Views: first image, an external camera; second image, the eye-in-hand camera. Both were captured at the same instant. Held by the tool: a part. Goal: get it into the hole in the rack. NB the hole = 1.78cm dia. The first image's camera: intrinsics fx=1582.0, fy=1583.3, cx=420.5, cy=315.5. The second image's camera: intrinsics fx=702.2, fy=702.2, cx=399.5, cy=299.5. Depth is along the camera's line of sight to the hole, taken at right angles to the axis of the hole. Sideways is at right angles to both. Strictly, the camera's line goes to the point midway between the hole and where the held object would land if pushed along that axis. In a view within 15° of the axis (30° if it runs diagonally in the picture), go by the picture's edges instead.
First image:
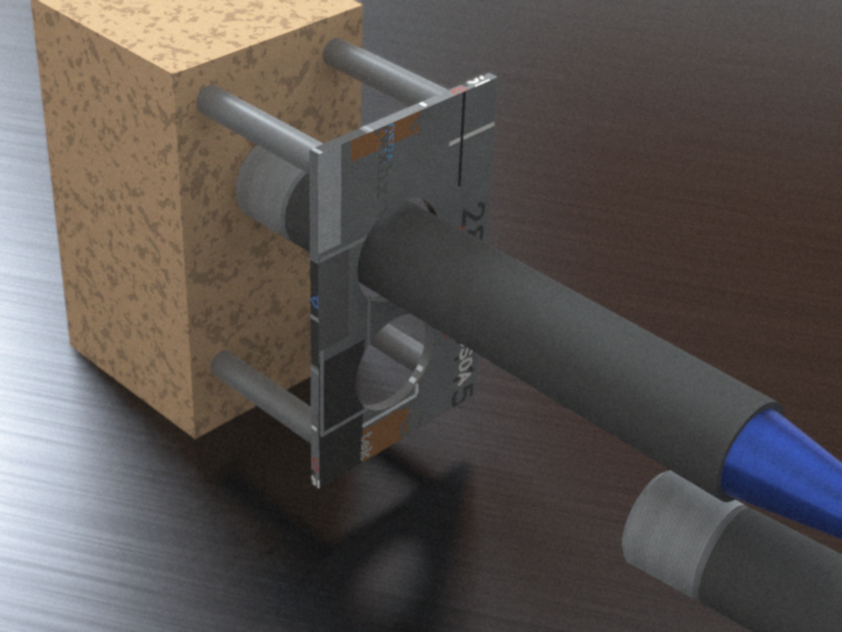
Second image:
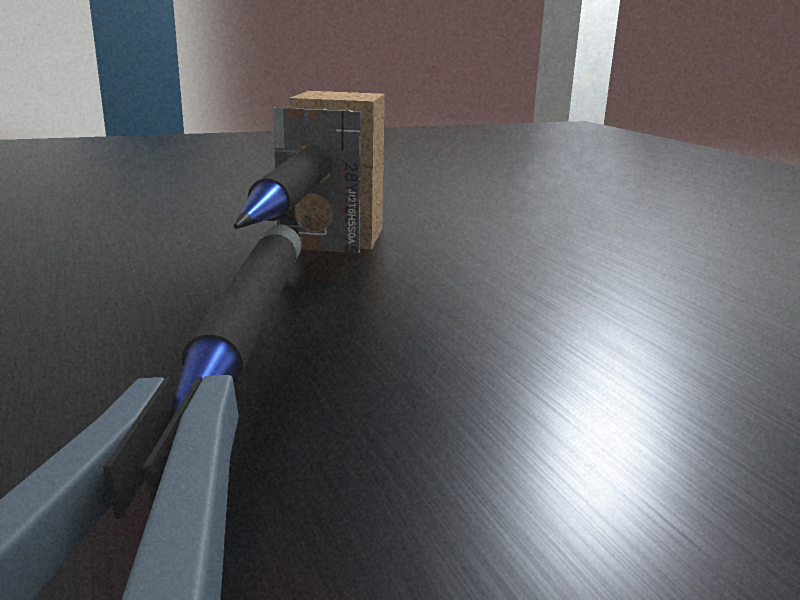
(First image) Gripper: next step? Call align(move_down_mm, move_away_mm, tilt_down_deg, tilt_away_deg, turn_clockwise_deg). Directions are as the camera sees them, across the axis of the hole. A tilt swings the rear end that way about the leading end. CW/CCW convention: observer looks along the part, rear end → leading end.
align(1.0, 1.1, 4, -4, 0)
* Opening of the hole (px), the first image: [395, 362]
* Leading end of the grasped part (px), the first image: [647, 513]
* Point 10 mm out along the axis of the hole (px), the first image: [438, 389]
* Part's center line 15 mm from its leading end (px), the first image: [737, 561]
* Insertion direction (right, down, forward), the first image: [-0.71, -0.42, 0.57]
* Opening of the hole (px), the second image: [313, 213]
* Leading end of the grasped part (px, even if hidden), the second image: [281, 243]
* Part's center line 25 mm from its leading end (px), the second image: [269, 265]
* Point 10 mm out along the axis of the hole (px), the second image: [308, 218]
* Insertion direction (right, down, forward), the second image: [0.11, -0.36, 0.92]
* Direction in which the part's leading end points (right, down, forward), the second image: [0.02, -0.37, 0.93]
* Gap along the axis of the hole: 53 mm
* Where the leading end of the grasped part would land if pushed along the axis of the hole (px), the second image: [313, 209]
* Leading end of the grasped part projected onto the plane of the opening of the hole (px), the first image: [395, 354]
